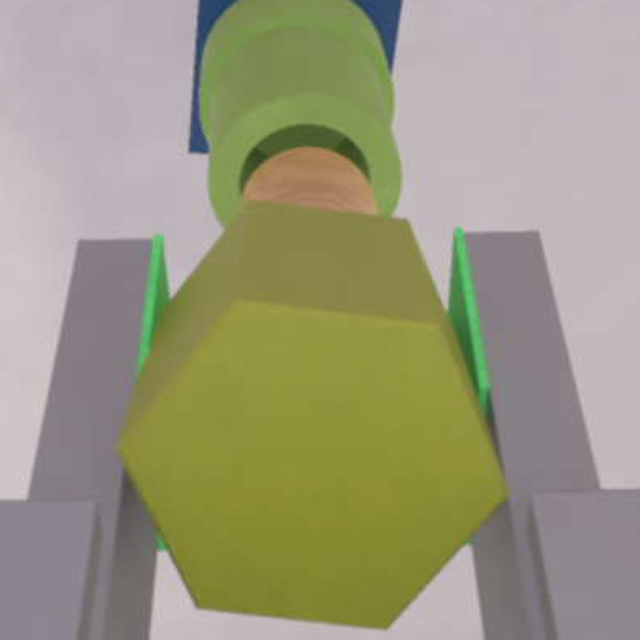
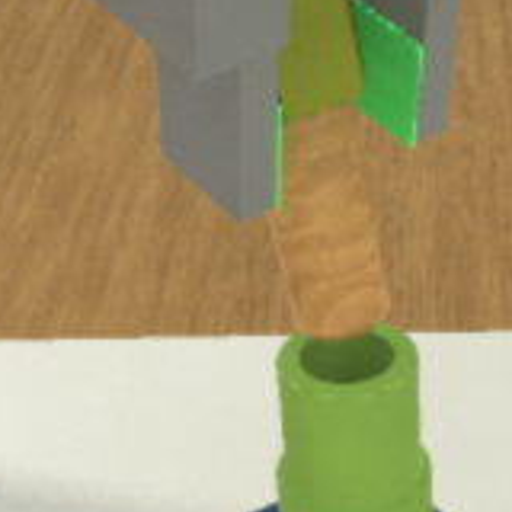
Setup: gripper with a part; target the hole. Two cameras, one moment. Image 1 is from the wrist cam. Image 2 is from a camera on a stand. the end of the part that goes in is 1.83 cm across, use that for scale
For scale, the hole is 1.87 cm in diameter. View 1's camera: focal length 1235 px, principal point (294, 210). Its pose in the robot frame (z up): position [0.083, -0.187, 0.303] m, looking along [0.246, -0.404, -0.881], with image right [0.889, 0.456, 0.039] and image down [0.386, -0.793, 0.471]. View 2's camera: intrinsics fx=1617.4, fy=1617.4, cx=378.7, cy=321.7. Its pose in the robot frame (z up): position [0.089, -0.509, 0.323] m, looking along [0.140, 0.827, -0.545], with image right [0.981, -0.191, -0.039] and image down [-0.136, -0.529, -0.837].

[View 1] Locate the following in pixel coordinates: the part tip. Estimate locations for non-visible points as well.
(307, 209)
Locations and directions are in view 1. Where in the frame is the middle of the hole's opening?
(305, 184)
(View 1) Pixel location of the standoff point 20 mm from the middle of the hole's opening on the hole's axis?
(312, 255)
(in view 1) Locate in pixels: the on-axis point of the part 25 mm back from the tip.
(309, 269)
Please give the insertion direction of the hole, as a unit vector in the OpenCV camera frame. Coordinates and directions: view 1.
[-0.04, -0.47, 0.88]
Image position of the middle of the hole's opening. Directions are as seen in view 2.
(346, 355)
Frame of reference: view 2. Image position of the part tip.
(344, 323)
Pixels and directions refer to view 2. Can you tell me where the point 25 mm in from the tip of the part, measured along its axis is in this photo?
(316, 202)
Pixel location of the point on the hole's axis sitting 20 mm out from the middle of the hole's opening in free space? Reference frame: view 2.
(341, 267)
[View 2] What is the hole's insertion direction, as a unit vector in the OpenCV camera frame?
[0.04, 0.84, 0.55]
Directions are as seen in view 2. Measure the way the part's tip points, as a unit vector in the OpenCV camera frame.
[0.20, 0.89, 0.42]
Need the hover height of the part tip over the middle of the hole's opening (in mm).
7.5
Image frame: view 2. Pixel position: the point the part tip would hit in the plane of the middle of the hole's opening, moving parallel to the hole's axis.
(346, 355)
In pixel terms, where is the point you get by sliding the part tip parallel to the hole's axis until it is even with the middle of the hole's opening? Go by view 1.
(305, 184)
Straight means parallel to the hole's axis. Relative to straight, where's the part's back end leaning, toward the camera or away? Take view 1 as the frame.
It's leaning toward the camera.
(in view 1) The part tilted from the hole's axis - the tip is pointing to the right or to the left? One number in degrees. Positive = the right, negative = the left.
1
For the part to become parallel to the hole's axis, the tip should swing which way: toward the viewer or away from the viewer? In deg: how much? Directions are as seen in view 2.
8° away
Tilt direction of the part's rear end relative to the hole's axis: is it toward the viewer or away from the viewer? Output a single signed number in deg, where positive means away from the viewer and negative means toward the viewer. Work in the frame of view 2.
8
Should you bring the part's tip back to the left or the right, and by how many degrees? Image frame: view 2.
The left, 9°
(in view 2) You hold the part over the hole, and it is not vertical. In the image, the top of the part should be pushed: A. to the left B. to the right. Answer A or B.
B
